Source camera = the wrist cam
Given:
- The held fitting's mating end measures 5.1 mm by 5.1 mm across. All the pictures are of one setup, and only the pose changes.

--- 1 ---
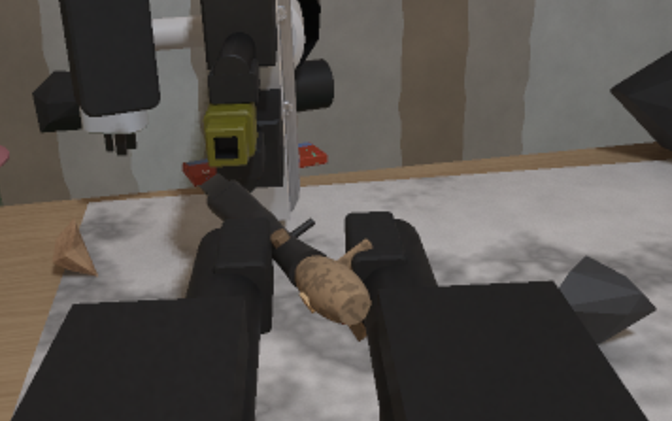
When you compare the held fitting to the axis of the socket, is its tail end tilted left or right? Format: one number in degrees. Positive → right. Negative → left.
+18
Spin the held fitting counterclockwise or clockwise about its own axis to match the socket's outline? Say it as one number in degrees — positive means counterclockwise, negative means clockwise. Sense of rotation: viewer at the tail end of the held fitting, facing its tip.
-27
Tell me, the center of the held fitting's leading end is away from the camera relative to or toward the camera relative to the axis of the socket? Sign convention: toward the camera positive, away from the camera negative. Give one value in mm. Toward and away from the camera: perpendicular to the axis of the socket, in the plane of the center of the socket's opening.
-4.8

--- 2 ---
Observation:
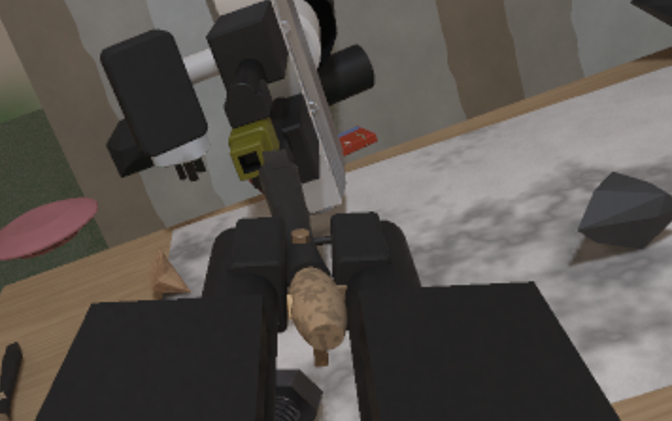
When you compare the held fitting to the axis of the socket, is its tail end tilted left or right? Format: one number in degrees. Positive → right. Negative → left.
+8
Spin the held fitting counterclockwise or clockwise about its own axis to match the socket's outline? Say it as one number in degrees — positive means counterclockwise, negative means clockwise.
+16
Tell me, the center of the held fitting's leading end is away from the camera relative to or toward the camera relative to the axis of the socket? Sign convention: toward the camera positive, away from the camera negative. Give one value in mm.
+17.6

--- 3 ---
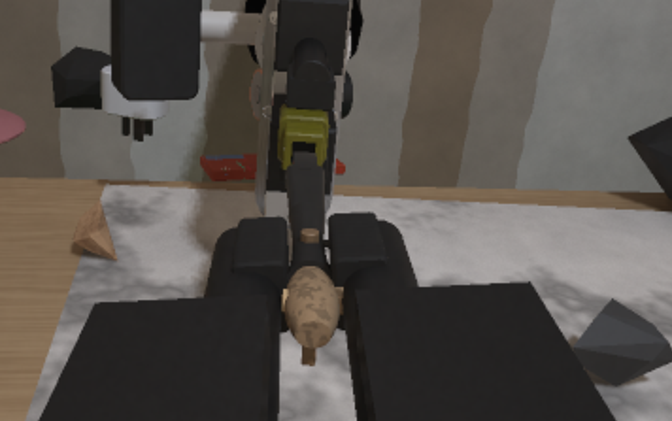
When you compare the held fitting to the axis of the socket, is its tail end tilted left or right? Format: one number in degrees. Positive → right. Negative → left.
0
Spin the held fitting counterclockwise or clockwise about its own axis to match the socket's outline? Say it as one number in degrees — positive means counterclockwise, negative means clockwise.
-2
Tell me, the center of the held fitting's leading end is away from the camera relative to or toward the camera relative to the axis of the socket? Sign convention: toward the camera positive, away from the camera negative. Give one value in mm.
+1.5
